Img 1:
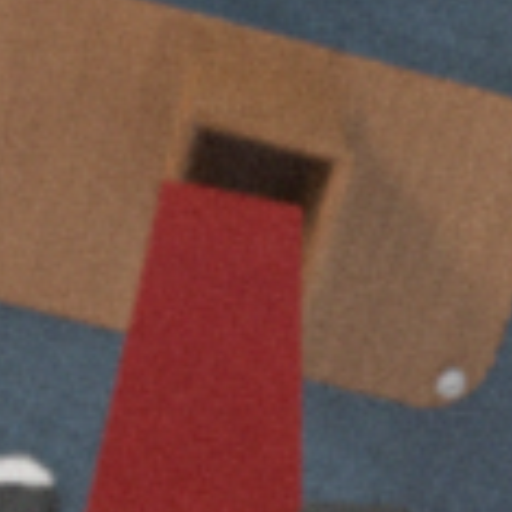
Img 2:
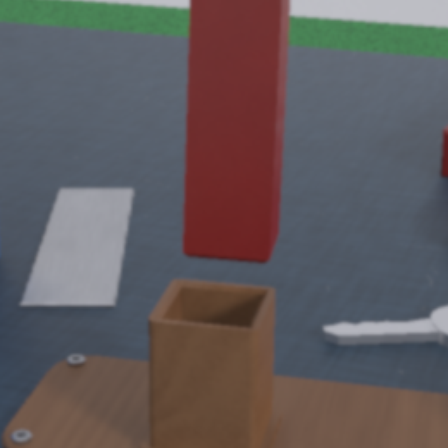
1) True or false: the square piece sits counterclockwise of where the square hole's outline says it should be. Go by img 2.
True.
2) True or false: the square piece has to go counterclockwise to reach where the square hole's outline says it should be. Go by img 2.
False.
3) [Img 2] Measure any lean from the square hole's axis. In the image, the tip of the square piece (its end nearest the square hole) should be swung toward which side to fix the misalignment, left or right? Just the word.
right
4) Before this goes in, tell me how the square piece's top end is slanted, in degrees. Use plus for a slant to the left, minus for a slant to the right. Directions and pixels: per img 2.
-1.5°
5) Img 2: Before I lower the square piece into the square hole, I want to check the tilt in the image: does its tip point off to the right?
No
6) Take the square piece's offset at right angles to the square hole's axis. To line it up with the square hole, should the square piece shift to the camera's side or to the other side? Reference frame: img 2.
the camera's side
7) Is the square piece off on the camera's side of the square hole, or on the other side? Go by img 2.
the other side
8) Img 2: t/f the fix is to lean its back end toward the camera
true
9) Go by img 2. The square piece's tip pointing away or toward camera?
toward
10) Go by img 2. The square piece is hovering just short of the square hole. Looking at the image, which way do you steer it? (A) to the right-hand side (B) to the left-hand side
B
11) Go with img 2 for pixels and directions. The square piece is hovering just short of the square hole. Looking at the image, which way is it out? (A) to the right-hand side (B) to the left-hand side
A
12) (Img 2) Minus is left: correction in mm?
-4 mm
